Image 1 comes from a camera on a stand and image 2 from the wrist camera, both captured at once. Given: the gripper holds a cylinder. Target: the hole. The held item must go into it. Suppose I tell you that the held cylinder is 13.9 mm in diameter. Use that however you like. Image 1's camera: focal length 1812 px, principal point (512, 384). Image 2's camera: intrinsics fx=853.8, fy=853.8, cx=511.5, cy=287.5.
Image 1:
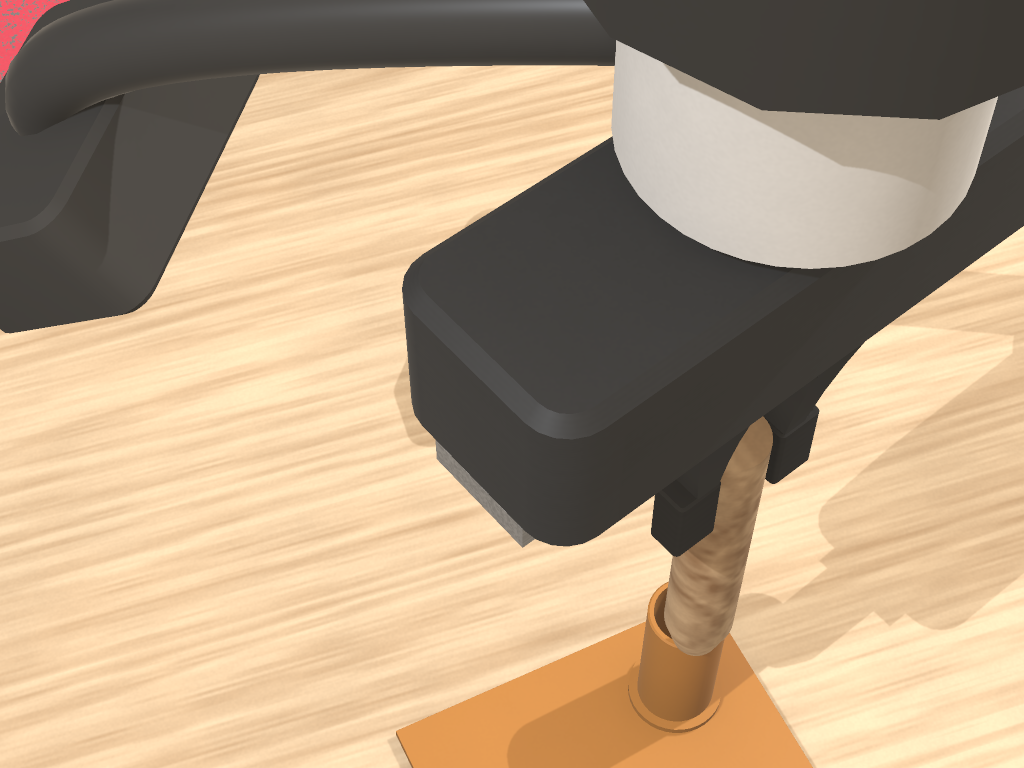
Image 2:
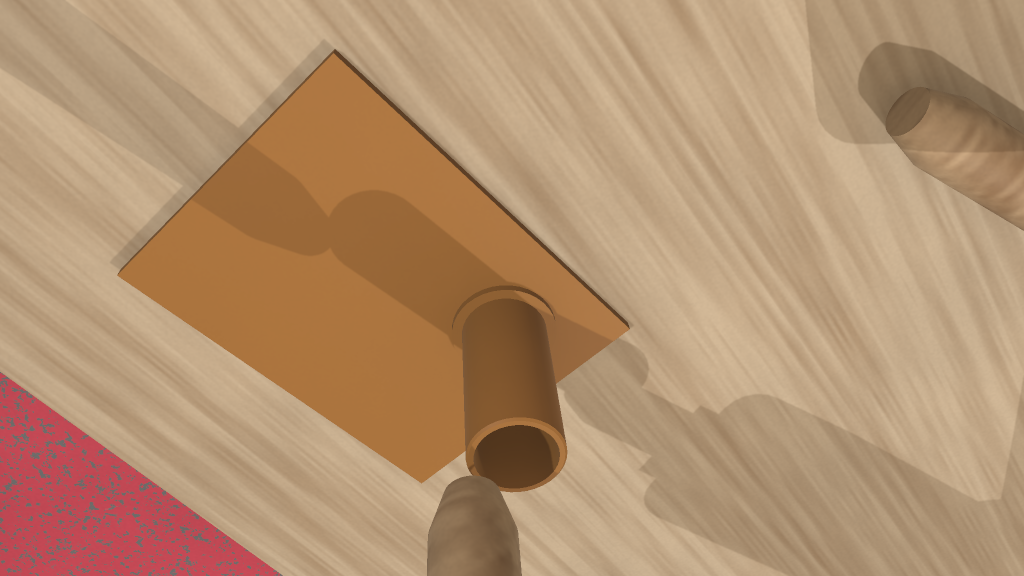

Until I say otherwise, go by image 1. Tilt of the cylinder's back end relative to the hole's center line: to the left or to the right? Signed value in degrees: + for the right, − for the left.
0

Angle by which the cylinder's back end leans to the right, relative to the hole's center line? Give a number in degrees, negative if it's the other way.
0
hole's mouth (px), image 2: (516, 457)
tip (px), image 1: (695, 635)
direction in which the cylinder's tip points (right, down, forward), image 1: [0.00, 0.57, 0.82]
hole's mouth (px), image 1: (688, 612)
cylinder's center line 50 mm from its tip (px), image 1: (718, 508)
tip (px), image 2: (472, 496)

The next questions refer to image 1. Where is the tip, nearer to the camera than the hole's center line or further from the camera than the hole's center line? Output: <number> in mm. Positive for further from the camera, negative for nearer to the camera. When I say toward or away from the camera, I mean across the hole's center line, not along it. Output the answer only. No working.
-8

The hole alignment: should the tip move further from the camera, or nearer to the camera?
further
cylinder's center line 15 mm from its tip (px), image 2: (474, 572)
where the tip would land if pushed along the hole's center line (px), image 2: (471, 472)
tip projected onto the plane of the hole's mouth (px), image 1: (692, 647)
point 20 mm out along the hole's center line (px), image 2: (526, 554)

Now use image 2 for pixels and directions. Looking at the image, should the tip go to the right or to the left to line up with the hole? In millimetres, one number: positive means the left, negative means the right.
-8

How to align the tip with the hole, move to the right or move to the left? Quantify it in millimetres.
right, 8 mm

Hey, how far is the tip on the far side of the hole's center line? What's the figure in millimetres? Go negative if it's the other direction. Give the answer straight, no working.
3

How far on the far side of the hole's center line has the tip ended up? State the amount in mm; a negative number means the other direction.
3
